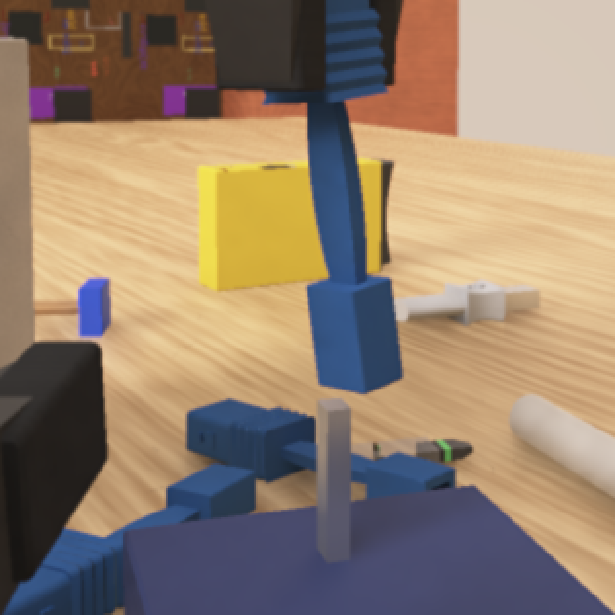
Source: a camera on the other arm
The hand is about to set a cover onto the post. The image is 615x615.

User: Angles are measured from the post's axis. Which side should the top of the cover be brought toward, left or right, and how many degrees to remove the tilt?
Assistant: Right, 7°
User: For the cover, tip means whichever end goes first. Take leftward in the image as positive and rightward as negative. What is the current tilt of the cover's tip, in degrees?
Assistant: -7°
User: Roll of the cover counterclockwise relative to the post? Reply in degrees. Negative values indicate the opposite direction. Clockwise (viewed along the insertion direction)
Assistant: 25
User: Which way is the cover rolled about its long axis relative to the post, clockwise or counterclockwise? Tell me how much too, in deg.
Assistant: 25° counterclockwise
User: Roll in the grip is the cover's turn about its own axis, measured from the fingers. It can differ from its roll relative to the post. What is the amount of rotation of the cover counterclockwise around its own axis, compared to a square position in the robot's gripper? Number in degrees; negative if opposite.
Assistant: -22
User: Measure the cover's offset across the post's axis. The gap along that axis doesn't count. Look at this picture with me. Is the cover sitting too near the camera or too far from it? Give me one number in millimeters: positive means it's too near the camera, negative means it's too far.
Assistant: -1.9 mm
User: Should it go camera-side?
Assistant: Yes.
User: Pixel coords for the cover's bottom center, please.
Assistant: [361, 381]
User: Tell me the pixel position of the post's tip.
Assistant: [334, 404]
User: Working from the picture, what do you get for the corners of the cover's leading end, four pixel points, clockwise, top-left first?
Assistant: [317, 385], [358, 368], [405, 378], [364, 395]
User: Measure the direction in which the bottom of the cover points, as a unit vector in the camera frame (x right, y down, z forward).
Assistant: [0.11, 0.98, 0.14]
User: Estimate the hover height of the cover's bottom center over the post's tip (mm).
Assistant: 2.8
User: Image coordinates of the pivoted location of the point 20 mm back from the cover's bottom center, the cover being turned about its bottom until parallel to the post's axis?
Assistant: [361, 249]
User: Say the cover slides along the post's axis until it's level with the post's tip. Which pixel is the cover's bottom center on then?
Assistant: [361, 400]
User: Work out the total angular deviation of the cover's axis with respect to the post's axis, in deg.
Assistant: 7
